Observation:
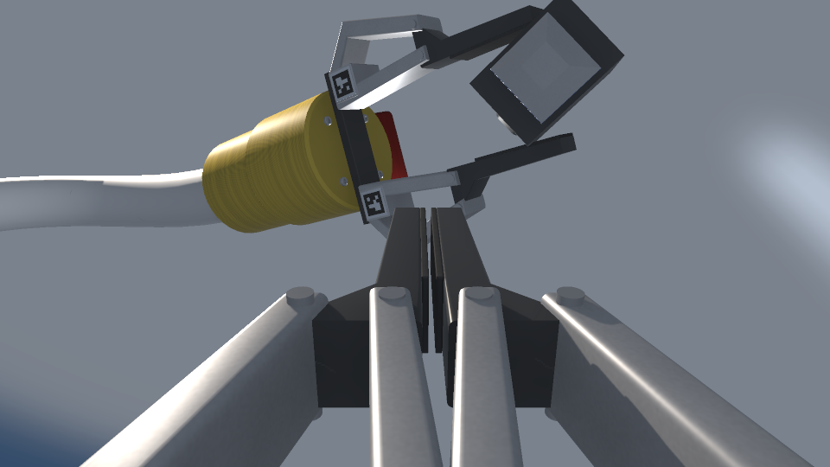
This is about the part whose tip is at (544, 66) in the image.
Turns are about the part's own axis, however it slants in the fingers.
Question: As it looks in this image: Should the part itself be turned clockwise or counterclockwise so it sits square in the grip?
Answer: Clockwise
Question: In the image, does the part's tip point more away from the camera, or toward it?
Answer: Toward
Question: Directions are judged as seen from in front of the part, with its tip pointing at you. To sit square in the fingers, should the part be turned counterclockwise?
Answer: No
